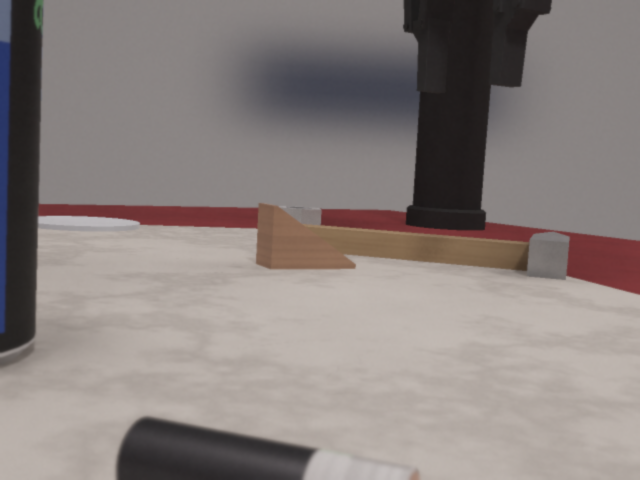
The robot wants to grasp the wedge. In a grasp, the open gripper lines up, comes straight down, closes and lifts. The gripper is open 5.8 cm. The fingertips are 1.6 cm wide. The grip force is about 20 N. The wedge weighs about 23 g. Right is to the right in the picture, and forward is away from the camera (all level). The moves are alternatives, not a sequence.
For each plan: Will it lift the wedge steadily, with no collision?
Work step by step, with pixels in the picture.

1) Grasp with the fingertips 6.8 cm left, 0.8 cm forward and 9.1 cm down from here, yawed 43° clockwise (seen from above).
Open fingertips: (327, 242) and (349, 235)
Their height above the table: 1.7 cm
Way in: clear.
The fingers overlap it by 0.1 cm from their tips.
They only catch its edge, so the first finger pushes it aside.
Answer: No

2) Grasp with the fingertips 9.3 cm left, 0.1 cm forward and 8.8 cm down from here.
Open fingertips: (275, 226) and (320, 236)
Their height above the table: 2.1 cm
Way in: clear.
The fingers overlap it by 0.9 cm from their tips.
Width at the pads: 2.3 cm
Once gripped, the pads press on it head-on.
Weight: about 23 g
Center of mass: (295, 245), 0.1 cm horizontally from the middle of where it's gripped
The pads can hold that.
Answer: Yes

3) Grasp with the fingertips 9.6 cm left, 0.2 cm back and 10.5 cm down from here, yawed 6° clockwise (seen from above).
Open fingertips: (273, 254) and (308, 267)
Their height above the table: 0.4 cm
Way in: clear.
The fingers overlap it by 2.9 cm from their tips.
Width at the pads: 2.4 cm
Once gripped, the pads press on it head-on.
Weight: about 23 g
Center of mass: (295, 245), 0.3 cm horizontally from the middle of where it's gripped
The pads can hold that.
Answer: Yes

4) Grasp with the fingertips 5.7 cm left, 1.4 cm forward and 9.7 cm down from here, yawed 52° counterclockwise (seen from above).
Open fingertips: (309, 244) and (404, 251)
Their height above the table: 1.2 cm
Way in: a finger hits the wedge at (294, 227).
Answer: No

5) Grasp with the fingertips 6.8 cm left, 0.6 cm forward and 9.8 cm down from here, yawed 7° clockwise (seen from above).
Open fingertips: (319, 244) and (358, 256)
Their height above the table: 1.0 cm
Way in: clear.
The fingers overlap it by 0.4 cm from their tips.
Width at the pads: 2.3 cm
Once gripped, the pads press on it head-on.
Weight: about 23 g
Center of mass: (295, 245), 2.1 cm horizontally from the middle of where it's gripped
The pads can hold that.
Answer: Yes
